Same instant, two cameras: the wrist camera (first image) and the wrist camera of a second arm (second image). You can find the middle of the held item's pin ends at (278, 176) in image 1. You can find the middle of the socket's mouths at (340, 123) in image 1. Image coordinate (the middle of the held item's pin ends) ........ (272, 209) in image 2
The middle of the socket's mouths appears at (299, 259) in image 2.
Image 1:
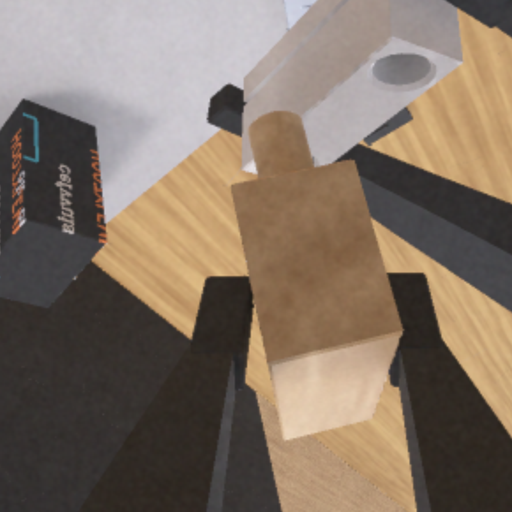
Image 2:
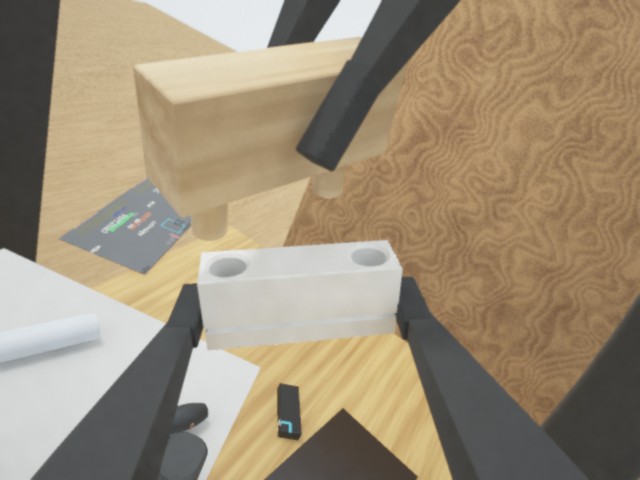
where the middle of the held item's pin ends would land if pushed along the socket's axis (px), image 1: (279, 125)

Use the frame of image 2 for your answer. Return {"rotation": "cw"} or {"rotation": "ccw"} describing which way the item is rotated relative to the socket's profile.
{"rotation": "ccw"}
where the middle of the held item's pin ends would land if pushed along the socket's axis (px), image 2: (274, 242)
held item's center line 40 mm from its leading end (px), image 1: (331, 397)
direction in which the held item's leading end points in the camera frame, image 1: [-0.24, -0.88, 0.42]
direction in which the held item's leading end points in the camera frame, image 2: [-0.13, 0.75, 0.64]

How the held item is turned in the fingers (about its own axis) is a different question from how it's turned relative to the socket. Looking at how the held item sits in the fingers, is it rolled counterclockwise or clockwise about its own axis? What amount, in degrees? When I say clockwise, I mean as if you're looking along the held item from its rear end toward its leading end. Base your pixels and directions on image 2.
clockwise, 0.6°
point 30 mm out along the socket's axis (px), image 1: (346, 277)
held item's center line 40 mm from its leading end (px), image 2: (285, 62)

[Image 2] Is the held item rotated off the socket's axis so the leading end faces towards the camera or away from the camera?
away

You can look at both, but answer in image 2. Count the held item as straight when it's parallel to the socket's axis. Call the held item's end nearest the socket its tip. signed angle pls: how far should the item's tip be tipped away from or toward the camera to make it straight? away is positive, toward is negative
-10.4°

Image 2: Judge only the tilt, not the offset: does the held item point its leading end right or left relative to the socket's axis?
left

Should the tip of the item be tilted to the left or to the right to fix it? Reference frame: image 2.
The tip should be tilted to the right.
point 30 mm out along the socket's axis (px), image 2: (297, 152)

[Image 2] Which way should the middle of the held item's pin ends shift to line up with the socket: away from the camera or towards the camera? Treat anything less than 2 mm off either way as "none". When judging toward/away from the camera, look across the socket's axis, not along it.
towards

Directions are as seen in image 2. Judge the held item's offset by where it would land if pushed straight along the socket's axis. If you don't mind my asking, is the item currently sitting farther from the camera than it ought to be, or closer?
farther
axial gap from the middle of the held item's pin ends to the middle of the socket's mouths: 10.6 mm

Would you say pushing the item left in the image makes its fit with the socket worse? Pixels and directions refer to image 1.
Yes

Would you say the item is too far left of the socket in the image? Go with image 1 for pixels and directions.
Yes
